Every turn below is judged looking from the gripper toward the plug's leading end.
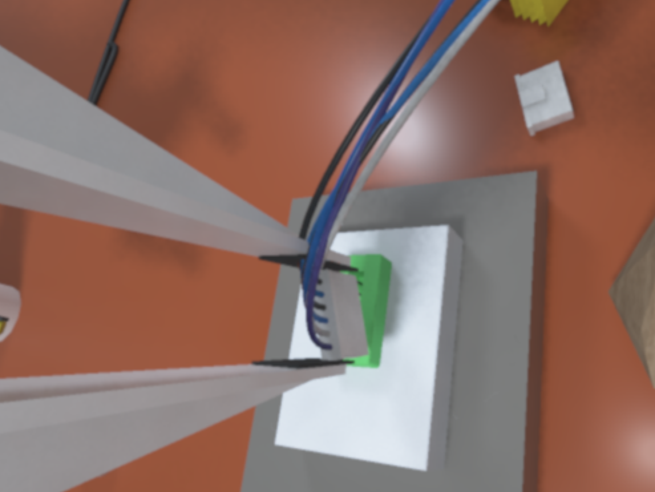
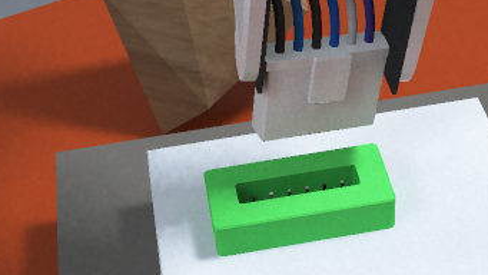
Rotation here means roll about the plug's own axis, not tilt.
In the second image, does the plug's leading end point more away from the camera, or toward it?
Away
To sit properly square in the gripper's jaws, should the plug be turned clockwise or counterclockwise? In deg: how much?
Clockwise, 13°
